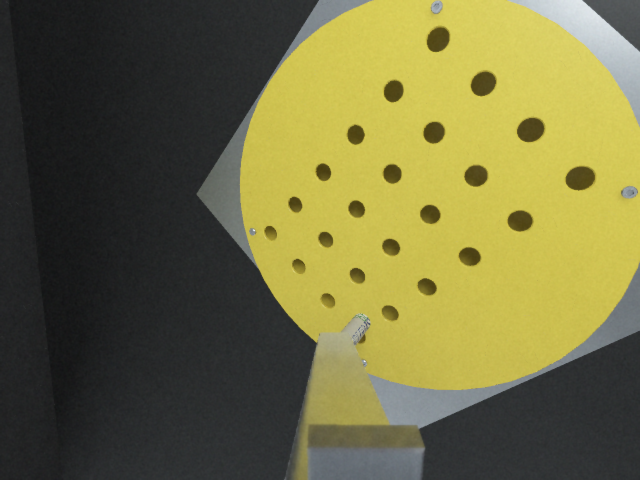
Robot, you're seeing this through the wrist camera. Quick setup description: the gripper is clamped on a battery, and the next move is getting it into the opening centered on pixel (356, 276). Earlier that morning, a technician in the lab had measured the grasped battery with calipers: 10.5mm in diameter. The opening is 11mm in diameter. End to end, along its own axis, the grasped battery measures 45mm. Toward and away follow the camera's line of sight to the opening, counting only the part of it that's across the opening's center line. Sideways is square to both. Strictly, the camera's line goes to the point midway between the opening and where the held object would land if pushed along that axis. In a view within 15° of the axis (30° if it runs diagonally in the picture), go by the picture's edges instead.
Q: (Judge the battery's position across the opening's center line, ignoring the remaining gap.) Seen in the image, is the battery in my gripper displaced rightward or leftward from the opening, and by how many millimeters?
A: Rightward, 20.4 mm

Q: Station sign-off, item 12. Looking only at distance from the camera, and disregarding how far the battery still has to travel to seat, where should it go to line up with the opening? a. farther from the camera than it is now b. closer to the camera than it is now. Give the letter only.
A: b
